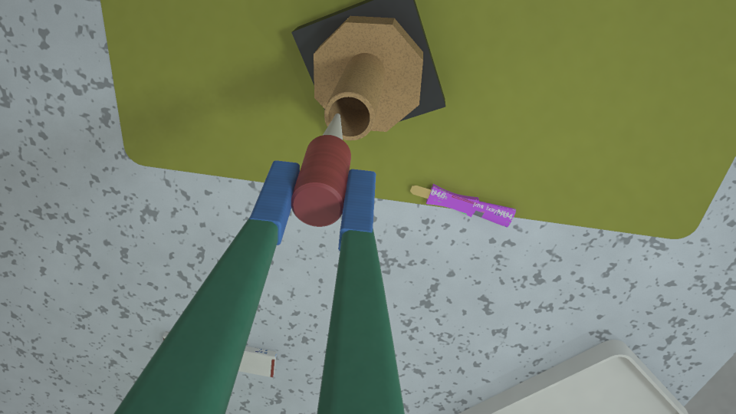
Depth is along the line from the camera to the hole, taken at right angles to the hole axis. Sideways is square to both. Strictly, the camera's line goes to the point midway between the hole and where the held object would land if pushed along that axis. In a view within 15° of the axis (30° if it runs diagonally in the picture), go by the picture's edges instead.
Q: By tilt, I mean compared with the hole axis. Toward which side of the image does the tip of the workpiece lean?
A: Left

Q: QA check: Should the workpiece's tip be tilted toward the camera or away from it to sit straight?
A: The tip should be tilted 2° away from the camera.

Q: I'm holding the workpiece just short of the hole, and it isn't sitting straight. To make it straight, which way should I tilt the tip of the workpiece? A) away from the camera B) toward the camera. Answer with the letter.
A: A

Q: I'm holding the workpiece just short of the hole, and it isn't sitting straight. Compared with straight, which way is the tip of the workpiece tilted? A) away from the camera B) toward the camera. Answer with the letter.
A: B

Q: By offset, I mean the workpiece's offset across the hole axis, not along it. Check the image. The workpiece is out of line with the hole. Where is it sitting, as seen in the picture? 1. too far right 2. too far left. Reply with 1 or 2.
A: 2

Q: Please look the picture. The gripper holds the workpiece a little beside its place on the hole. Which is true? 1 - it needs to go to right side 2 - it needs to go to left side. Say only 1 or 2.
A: 1
